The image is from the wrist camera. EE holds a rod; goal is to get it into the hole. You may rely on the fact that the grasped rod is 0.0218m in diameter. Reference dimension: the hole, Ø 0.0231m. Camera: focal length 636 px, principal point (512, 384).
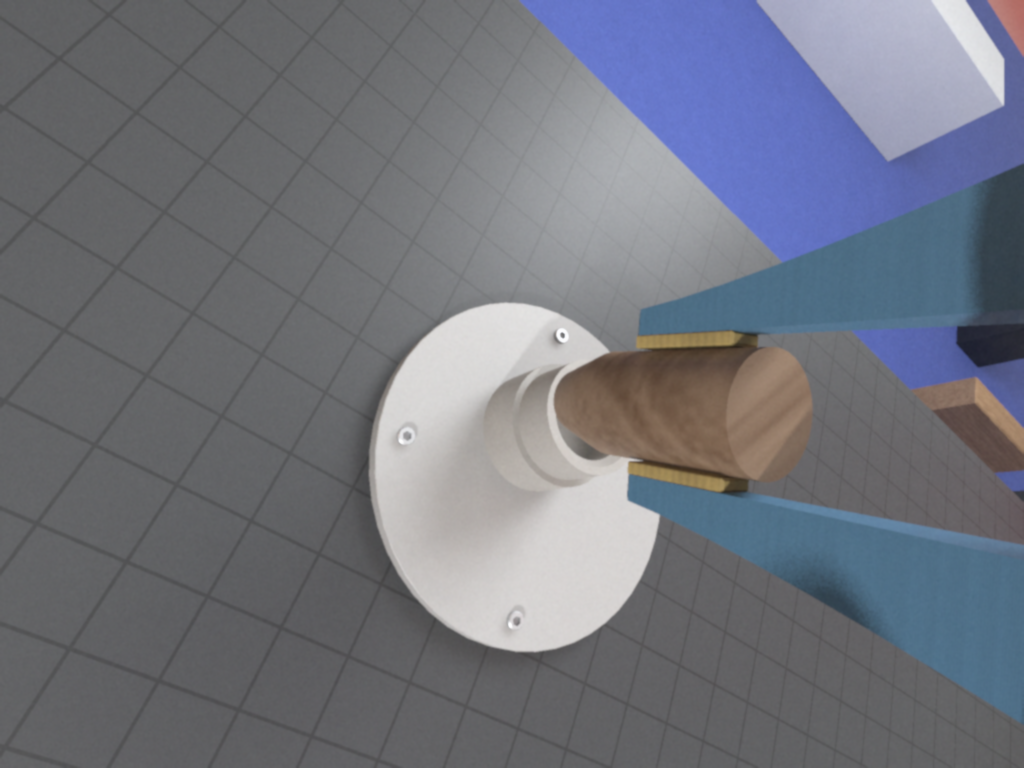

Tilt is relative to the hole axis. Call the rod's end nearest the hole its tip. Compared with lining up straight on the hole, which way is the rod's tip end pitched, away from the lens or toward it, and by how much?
Away from the lens, 5°

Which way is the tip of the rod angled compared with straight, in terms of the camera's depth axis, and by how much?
Away from the camera, 5°

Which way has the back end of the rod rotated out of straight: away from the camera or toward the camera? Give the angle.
Toward the camera, 5°

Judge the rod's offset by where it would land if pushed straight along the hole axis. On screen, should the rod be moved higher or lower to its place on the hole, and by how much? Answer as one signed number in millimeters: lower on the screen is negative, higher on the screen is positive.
-5 mm

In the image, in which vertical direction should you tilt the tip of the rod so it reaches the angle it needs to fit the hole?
Down

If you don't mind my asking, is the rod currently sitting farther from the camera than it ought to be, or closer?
closer

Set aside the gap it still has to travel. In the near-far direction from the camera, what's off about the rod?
It's too near the camera.
